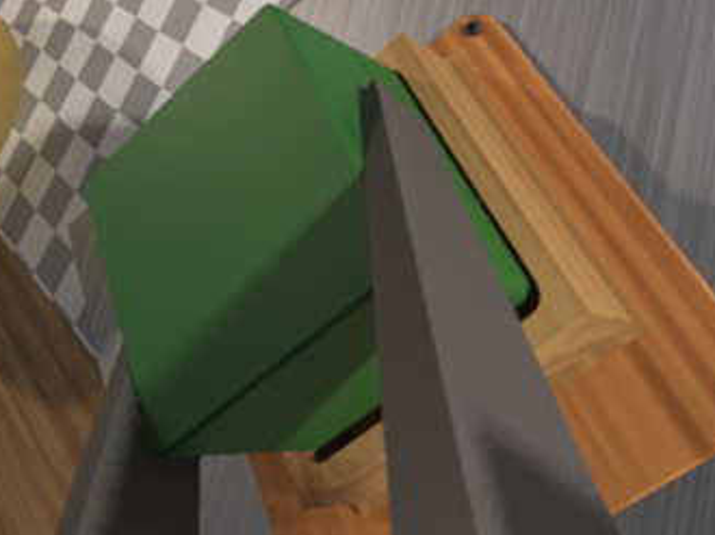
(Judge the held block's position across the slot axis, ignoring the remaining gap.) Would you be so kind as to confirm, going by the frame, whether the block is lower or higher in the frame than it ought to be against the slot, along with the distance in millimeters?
Higher, 1 mm
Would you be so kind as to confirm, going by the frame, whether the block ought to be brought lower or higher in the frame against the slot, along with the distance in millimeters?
Lower, 1 mm
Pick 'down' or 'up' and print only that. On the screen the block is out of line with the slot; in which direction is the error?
up
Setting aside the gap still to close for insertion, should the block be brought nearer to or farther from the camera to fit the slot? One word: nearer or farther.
nearer
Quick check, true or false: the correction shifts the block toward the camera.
True
